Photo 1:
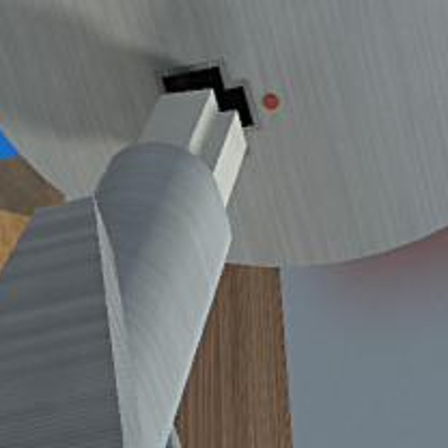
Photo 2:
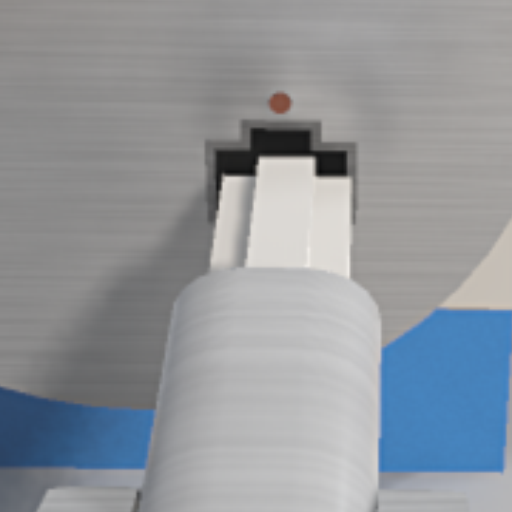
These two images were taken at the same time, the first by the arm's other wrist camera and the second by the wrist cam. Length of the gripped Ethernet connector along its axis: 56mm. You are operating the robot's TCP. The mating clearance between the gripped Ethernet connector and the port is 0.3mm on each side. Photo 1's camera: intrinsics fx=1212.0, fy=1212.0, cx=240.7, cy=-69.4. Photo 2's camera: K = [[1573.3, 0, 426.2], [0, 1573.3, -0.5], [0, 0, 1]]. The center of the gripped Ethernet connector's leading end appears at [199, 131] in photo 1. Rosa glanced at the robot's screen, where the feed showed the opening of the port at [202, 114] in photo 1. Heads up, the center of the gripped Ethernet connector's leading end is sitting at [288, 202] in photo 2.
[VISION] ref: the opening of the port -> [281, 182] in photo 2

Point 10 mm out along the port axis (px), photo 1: [195, 158]
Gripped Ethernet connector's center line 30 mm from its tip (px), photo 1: [130, 297]
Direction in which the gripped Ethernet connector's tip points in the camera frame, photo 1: [0.20, -0.40, 0.89]
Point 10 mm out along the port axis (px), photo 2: [273, 243]
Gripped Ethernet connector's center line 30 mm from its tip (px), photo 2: [263, 463]
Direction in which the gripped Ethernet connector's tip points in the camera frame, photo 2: [-0.01, -0.56, 0.83]
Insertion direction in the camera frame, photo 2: [-0.02, -0.43, 0.90]
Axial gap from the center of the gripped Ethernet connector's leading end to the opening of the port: 2.6 mm
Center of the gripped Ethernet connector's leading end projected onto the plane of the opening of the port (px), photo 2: [290, 187]
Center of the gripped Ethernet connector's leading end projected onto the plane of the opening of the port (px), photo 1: [201, 120]
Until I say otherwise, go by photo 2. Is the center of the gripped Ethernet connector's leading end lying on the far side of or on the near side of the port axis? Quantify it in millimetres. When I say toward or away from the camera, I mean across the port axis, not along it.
Far side, 0.3 mm
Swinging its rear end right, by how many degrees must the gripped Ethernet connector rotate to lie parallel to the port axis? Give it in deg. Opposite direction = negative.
-1
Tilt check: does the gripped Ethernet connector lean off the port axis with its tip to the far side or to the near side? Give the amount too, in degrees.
Near side, 9°
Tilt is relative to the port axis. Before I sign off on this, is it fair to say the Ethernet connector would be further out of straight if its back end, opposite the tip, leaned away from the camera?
Yes
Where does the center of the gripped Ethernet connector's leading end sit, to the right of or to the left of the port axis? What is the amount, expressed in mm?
Right, 0.8 mm
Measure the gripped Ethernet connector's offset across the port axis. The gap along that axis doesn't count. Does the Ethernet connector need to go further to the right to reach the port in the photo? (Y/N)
N
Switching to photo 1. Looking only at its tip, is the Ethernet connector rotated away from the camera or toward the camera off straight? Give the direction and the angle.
Toward the camera, 3°
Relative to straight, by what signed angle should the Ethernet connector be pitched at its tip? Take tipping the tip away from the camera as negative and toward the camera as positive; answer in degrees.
-3°
